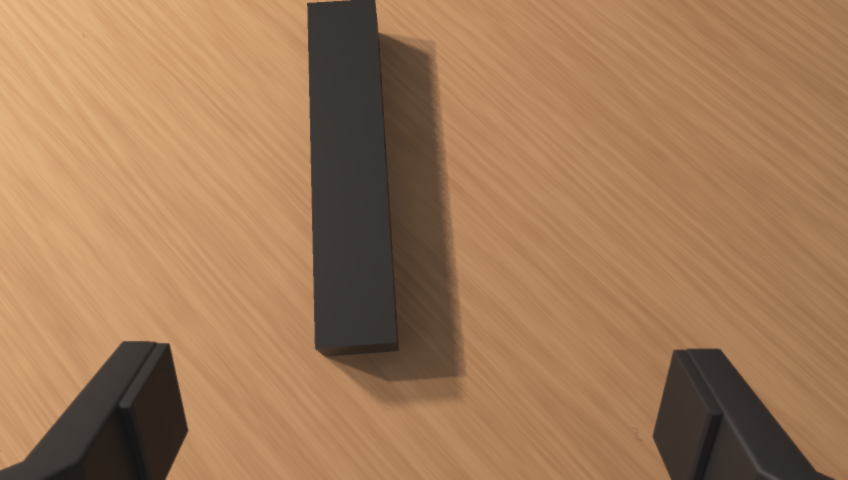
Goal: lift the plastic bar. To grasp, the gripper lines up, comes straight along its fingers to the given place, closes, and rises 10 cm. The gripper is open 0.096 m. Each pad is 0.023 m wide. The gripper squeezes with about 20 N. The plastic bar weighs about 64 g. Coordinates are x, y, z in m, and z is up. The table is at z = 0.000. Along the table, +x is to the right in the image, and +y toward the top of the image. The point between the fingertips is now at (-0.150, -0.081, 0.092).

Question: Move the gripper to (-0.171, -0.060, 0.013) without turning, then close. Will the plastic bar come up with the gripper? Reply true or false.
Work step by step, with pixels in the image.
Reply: Open fingertips: (213, 340) and (502, 344)
Their height above the table: 0.013 m
Way in: clear.
The fingers overlap it by 0.008 m from their tips.
Width at the pads: 0.026 m
Once gripped, the pads press on it head-on.
Weight: about 64 g
Center of mass: (351, 169)
The pads can hold that.
Answer: true

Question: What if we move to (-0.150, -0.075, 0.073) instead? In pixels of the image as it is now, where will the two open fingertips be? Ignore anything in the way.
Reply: (213, 366) and (628, 371)

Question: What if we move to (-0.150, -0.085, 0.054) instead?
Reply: (233, 415) and (607, 420)

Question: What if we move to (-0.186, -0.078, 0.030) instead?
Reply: (137, 393) and (461, 397)

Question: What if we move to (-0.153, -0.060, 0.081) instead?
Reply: (194, 297) and (619, 303)

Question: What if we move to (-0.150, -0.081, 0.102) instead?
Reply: (159, 383) and (682, 390)

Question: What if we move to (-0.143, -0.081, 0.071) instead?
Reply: (243, 394) and (658, 400)

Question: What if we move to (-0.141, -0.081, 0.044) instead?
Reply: (277, 401) and (628, 406)
